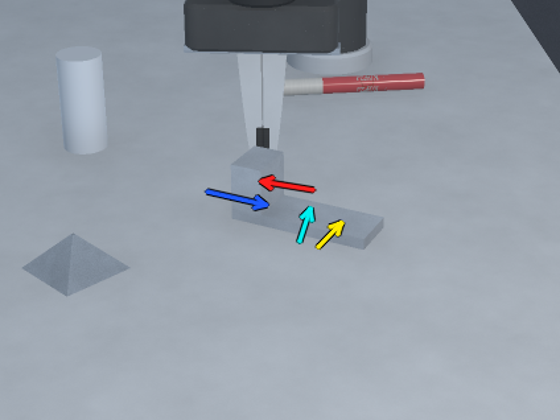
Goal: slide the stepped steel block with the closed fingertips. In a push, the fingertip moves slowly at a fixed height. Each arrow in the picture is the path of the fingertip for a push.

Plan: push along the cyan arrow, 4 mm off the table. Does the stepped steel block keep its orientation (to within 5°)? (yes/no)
no
